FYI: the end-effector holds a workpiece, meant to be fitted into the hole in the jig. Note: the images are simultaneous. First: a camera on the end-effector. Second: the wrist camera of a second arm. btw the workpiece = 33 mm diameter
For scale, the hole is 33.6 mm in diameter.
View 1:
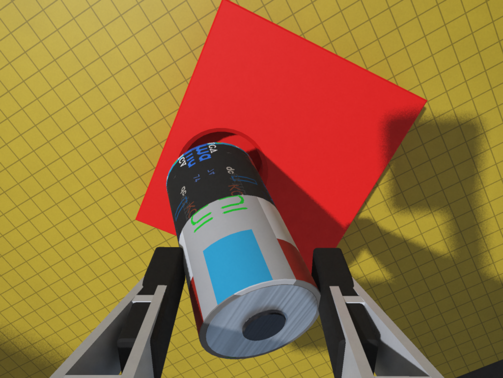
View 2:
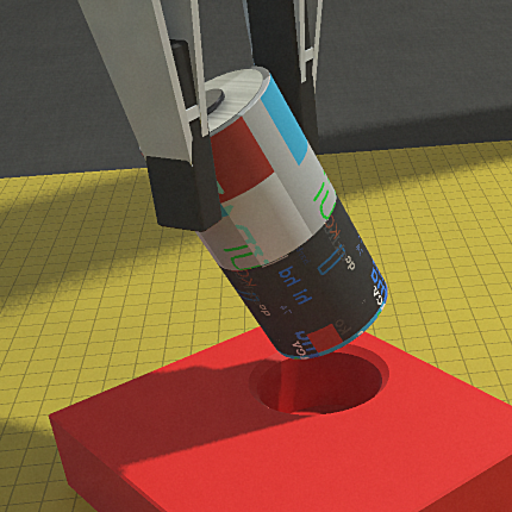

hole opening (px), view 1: (222, 172)
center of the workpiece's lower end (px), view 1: (211, 180)
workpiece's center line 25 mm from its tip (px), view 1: (228, 227)
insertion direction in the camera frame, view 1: [0.00, -0.38, 0.93]
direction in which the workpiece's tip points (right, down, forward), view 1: [-0.29, -0.61, 0.74]
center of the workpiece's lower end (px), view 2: (330, 314)
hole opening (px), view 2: (319, 376)
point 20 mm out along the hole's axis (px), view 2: (312, 309)
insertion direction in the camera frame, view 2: [0.03, 0.83, 0.56]
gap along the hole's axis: 17.7 mm
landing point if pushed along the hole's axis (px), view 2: (335, 373)
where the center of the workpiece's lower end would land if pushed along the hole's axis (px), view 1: (215, 164)
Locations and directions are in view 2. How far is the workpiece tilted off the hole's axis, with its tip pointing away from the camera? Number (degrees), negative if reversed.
6.8
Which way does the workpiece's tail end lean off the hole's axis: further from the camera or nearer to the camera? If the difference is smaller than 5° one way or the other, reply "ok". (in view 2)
nearer
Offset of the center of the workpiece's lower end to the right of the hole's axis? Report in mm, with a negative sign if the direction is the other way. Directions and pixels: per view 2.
4.4
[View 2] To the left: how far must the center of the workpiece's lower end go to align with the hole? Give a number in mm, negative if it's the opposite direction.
4.4
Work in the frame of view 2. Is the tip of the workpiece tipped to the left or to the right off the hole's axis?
right
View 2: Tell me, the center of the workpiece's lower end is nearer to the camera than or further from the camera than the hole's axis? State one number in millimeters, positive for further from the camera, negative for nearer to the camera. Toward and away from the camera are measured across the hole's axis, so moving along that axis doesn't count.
0.6
